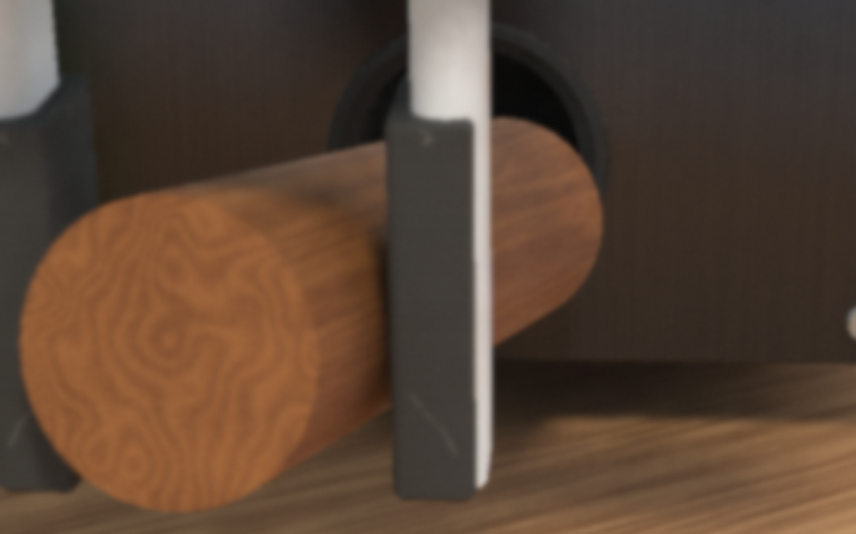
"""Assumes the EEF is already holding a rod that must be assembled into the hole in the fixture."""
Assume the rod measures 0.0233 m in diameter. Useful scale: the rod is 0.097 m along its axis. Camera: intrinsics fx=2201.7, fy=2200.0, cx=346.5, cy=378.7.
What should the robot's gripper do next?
Swing the rod's rear end 11.8 deg right and 7.1 deg down in the image, pivoting on its tip. Move the rod 5.0 mm left and 3.3 mm up in the image. Then push it straight in.
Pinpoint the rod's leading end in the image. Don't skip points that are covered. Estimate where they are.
(501, 221)
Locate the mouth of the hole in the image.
(466, 163)
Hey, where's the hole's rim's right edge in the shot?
(579, 165)
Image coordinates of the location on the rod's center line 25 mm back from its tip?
(440, 245)
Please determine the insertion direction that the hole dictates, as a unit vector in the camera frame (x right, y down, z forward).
[0.11, -0.30, 0.95]
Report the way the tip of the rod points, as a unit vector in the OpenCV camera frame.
[0.31, -0.17, 0.93]
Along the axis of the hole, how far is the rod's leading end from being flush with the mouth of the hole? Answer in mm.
Hard to tell when looking along the axis: probably 0 to 19 mm. A side view would settle it.
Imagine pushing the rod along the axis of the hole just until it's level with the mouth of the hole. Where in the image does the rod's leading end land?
(507, 190)
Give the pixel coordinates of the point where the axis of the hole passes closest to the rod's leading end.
(457, 192)
